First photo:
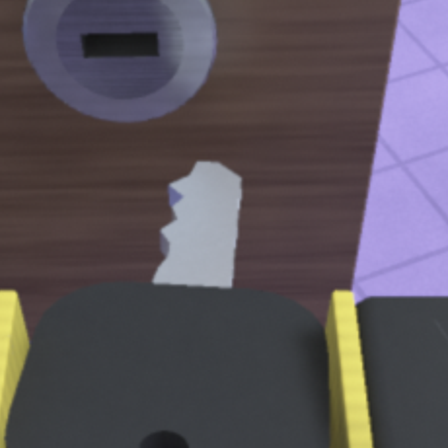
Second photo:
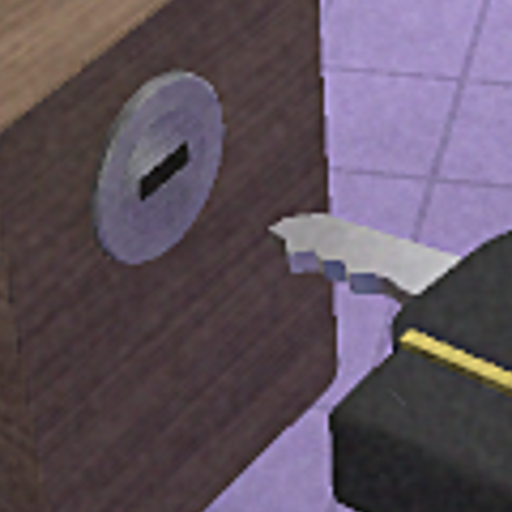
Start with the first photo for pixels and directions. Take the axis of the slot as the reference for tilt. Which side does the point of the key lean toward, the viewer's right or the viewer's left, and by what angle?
The viewer's right, 5°
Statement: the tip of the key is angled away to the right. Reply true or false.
true
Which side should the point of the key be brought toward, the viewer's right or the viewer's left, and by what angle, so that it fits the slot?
The viewer's left, 5°
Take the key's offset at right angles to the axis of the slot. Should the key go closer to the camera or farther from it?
Closer
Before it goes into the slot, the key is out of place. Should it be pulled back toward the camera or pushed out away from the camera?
Pulled back
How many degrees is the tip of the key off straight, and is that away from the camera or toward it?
10°, away from the camera
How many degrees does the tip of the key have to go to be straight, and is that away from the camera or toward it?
10°, toward the camera
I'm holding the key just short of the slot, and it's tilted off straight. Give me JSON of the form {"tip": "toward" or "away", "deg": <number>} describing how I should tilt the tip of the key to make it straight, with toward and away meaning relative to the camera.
{"tip": "toward", "deg": 10}
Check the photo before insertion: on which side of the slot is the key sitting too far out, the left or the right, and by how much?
The right, 10.2 mm
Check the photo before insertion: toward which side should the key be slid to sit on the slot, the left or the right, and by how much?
The left, 10.2 mm
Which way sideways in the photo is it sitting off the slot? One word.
right
